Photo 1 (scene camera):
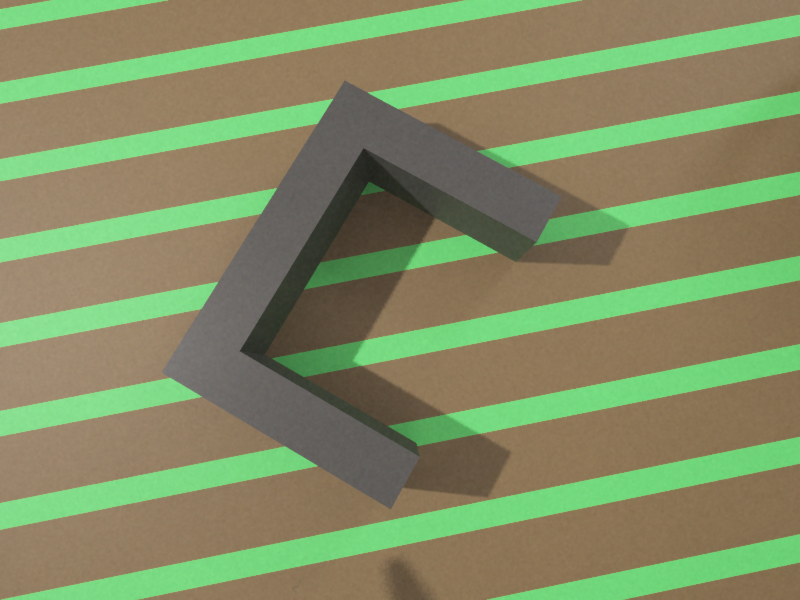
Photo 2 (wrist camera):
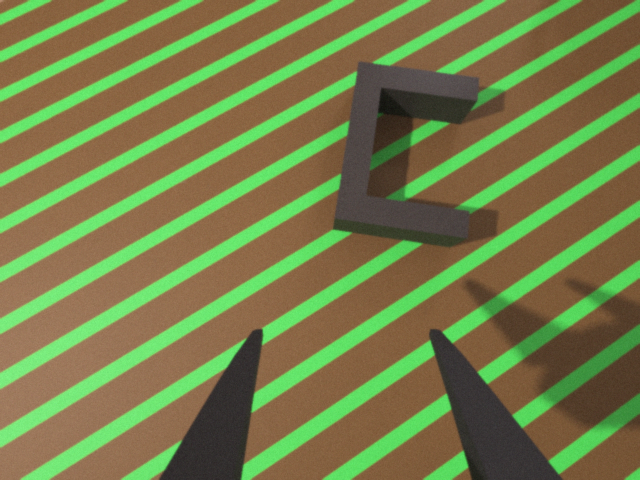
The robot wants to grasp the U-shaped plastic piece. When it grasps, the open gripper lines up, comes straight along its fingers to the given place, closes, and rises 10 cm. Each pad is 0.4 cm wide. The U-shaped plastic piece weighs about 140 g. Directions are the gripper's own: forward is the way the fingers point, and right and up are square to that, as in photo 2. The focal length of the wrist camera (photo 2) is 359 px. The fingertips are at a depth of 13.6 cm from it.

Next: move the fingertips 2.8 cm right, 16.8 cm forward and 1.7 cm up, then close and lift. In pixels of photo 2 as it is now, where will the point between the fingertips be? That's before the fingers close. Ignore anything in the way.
[370, 144]

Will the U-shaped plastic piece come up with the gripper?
Yes.
